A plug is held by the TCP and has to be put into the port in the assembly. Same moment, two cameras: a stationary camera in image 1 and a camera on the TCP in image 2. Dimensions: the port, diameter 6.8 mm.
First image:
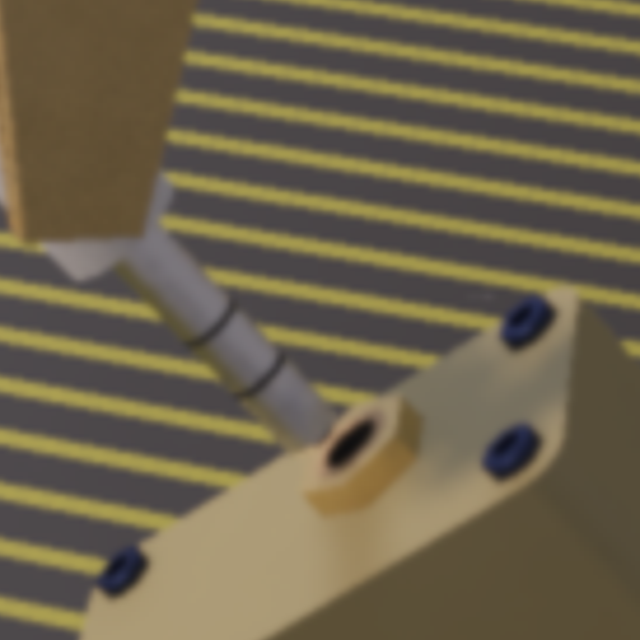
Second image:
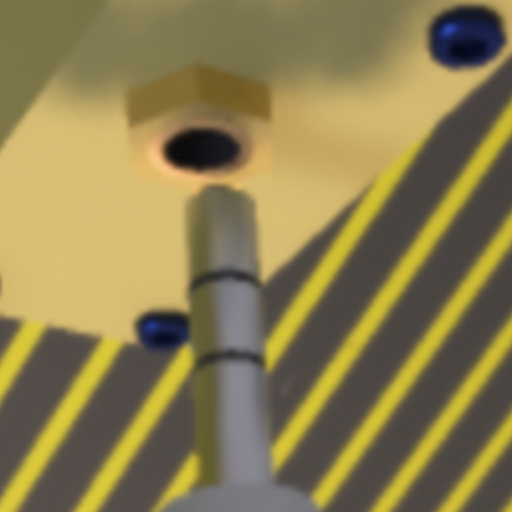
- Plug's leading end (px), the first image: (317, 437)
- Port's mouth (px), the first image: (350, 443)
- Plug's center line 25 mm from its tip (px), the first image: (155, 265)
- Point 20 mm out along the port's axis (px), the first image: (222, 307)
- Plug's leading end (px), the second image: (219, 197)
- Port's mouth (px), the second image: (200, 150)
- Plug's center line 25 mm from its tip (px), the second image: (234, 459)
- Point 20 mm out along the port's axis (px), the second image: (212, 356)
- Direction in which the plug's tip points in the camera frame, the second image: [-0.06, -0.94, 0.32]
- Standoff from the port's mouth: 4 mm
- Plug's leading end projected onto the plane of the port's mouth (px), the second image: (217, 162)
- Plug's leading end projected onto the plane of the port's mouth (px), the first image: (339, 461)

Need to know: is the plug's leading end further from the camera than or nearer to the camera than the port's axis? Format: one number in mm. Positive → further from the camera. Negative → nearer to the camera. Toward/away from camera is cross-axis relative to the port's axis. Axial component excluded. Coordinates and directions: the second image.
+2

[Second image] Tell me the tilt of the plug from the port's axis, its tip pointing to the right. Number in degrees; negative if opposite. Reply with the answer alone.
0

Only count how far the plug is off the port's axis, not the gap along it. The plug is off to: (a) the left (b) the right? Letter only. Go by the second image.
b

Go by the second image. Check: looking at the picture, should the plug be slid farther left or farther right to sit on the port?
Farther left
